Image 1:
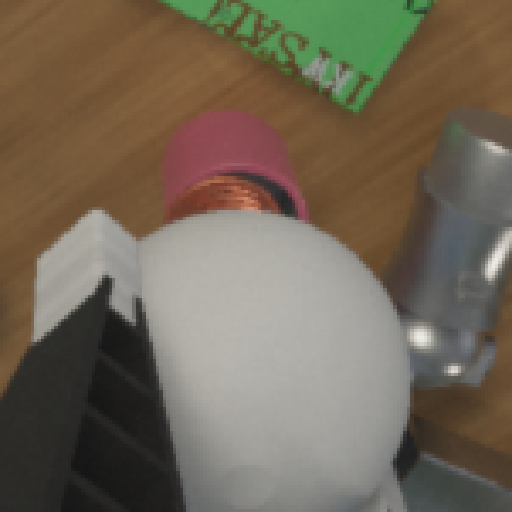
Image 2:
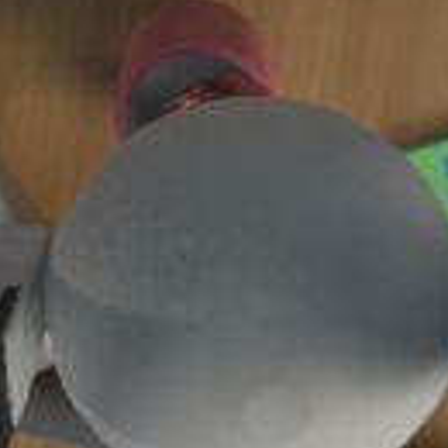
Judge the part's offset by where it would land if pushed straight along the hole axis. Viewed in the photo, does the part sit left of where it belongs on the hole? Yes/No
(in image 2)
No

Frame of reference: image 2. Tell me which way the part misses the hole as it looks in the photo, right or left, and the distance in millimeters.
Right, 5.2 millimeters

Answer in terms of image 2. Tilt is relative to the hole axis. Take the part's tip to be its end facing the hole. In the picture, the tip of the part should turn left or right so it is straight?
right

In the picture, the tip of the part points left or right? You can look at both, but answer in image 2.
left

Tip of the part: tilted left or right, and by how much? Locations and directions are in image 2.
Left by 3°
